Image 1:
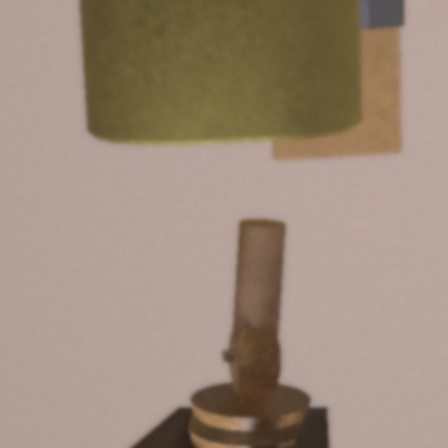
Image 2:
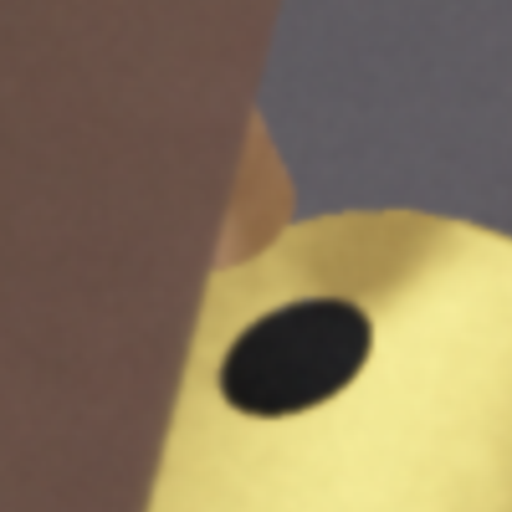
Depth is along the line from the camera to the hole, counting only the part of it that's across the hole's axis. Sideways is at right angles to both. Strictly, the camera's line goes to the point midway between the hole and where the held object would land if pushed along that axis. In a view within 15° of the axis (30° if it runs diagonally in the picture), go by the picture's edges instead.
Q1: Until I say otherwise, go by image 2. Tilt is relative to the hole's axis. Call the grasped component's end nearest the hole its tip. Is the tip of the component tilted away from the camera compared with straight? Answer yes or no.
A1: yes
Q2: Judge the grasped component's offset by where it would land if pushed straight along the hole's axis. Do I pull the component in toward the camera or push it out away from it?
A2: Push it out away from the camera, 2.0 mm.
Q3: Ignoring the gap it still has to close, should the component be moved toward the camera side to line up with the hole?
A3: No
